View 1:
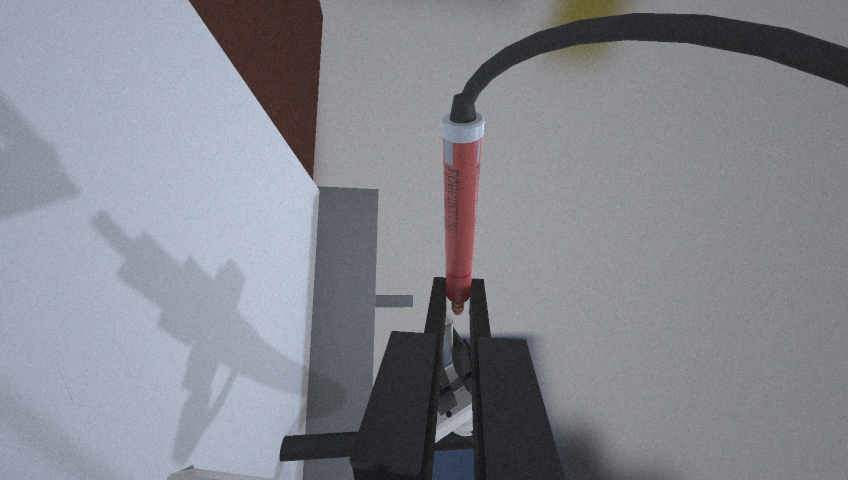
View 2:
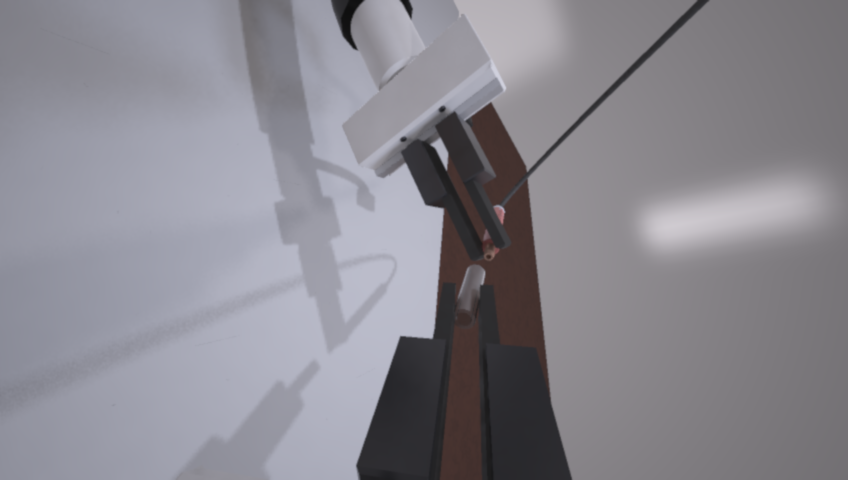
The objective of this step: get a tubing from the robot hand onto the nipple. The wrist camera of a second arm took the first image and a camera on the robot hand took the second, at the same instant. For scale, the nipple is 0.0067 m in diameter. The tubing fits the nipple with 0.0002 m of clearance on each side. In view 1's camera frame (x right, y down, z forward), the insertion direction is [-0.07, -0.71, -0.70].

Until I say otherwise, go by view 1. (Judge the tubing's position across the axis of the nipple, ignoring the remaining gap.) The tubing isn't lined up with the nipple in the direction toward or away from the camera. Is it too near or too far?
Too far
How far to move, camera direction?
1.3 mm toward the camera.
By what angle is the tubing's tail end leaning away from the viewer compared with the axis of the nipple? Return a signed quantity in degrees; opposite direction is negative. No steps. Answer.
0.0
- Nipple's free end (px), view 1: [457, 311]
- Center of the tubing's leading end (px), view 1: [443, 321]
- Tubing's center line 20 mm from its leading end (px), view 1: [444, 337]
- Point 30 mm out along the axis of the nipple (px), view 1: [456, 337]
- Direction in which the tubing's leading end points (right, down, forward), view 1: [-0.07, -0.71, -0.70]
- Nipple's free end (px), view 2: [488, 256]
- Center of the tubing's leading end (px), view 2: [475, 272]
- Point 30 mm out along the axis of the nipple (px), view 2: [484, 279]
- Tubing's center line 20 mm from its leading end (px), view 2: [471, 289]
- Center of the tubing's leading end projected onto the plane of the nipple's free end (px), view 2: [478, 263]
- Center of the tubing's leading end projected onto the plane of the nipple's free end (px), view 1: [443, 308]
